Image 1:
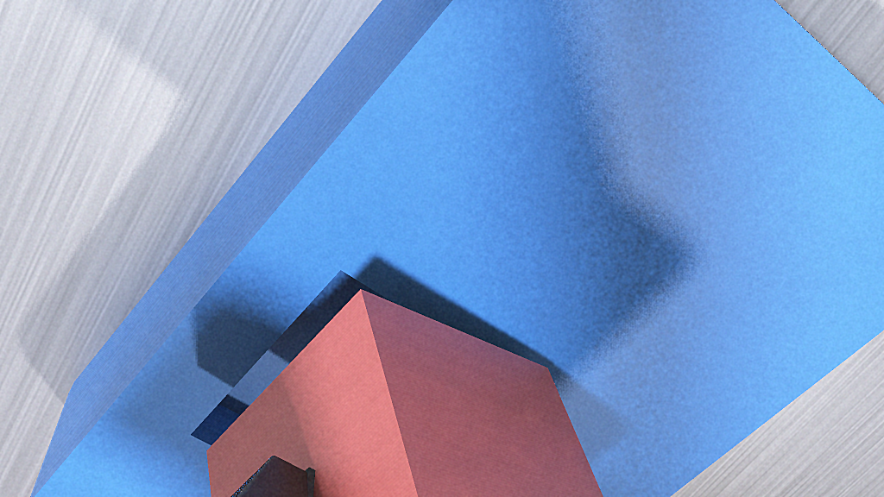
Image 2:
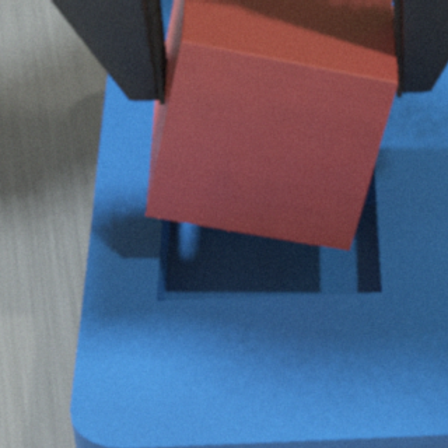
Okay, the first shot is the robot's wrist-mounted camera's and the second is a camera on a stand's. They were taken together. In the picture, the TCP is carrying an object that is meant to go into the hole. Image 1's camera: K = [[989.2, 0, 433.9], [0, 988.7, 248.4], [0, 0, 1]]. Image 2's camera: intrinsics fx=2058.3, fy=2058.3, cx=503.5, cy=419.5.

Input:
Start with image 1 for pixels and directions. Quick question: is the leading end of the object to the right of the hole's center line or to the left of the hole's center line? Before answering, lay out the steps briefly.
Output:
Leading end at (380, 407), hole at (366, 415)
Gap along the axis ≈ 5.0 mm
Pushed straight in, it lands at (379, 375)
Its miss has a component of 14.0 px right
Scale that way ≈ 9.28 px/mm
Offset = 14.0 / 9.28 = 1.5 mm
Answer: right

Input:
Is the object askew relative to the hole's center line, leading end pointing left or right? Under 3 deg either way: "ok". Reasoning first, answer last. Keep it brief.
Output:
Leading end at (380, 407)
10 mm back along its center line: (402, 489)
If it were straight, that would be at (382, 479)
The difference has a component of 20.0 px right
At about 10.59 px/mm, that's 20.0 / 10.59 = 1.9 mm
Its back end leans asin(1.9 / 10) = 11° that way, so its leading end points left
Answer: left

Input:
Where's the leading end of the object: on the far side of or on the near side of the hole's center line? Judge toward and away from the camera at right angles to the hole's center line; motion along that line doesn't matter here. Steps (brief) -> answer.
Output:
Image 1: leading end at (380, 407), hole at (366, 415)
Image 2: leading end at (249, 173), hole at (270, 229)
Let g be the gap along the axis, d the offset away from image 1's camera, and s the offset to the right in image 1
s ≈ 1.5 mm
In image 1 it looks -0.8 mm out along the axis: 0.68 g + 0.74 d - 0.01 s = -0.8
In image 2 it looks 7.2 mm out along the axis: 0.8 g - 0.49 d + 0.35 s = 7.2
Solving: g = 4.9 mm, d = -5.6 mm
Answer: near side

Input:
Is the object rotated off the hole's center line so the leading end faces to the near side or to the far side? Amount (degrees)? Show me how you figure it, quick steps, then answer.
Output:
Leading end at (380, 407)
10 mm back along its center line: (402, 489)
If it were straight, that would be at (382, 479)
The difference has a component of 12.9 px to the far side
At about 7.48 px/mm, that's 12.9 / 7.48 = 1.7 mm
Its back end leans asin(1.7 / 10) = 10° that way, so its leading end points to the near side
Answer: 10 deg to the near side

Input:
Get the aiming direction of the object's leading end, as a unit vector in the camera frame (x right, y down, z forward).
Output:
[-0.24, -0.67, 0.70]

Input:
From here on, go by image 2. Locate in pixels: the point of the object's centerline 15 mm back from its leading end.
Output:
(273, 76)

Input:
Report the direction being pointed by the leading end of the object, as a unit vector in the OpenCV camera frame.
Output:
[-0.27, 0.72, 0.64]

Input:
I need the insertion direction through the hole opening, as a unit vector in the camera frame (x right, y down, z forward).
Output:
[-0.02, 0.74, 0.67]

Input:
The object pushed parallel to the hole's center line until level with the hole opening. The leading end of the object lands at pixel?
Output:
(252, 204)

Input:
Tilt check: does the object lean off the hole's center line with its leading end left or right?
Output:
left

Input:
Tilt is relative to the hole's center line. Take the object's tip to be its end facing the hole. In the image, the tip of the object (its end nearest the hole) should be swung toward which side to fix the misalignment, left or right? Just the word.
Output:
right
